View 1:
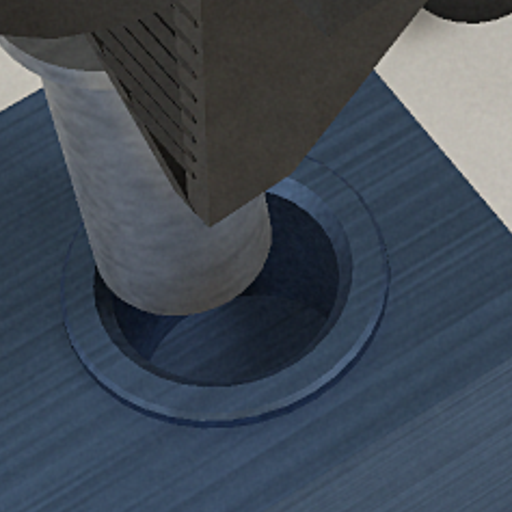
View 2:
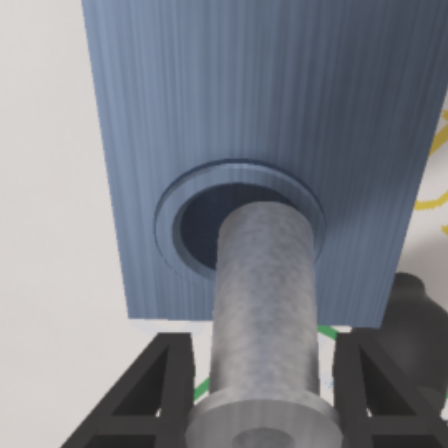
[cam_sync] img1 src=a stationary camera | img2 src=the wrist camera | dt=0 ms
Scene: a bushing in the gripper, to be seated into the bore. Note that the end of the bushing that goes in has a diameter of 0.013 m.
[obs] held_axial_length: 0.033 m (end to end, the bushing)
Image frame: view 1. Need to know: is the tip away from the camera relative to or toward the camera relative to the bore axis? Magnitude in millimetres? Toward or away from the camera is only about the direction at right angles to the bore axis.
away, 3.0 mm
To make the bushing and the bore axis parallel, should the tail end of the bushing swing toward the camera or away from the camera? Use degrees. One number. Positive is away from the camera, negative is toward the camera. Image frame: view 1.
+1
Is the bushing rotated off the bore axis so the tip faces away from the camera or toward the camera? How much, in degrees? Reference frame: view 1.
away, 1°
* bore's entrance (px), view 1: [223, 274]
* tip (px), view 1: [182, 239]
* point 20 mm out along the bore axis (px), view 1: [184, 116]
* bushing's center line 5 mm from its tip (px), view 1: [173, 201]
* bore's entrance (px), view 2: [239, 238]
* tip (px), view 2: [266, 239]
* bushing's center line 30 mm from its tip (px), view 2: [263, 420]
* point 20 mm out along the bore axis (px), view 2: [236, 348]
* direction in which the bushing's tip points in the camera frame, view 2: [0.01, -0.81, 0.58]
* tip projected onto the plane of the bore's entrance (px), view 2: [266, 233]
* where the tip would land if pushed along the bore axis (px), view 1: [184, 248]
